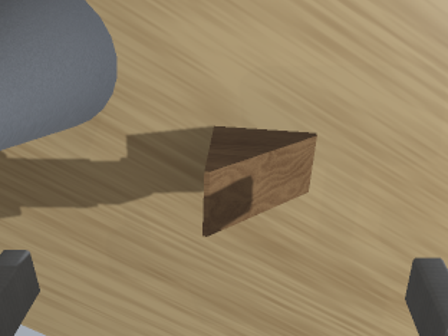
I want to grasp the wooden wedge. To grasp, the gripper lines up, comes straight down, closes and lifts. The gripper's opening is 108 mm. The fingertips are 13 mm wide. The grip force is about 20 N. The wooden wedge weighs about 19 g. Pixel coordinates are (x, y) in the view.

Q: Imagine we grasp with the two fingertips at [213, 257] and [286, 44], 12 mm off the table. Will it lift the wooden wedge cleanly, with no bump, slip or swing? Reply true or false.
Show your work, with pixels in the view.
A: Way in: clear.
The fingers overlap it by 28 mm from their tips.
Width at the pads: 31 mm
Once gripped, the pads press on it about 10° from head-on.
Weight: about 19 g
Center of mass: [247, 172], 2 mm horizontally from the middle of where it's gripped
The pads can hold that.
Answer: true
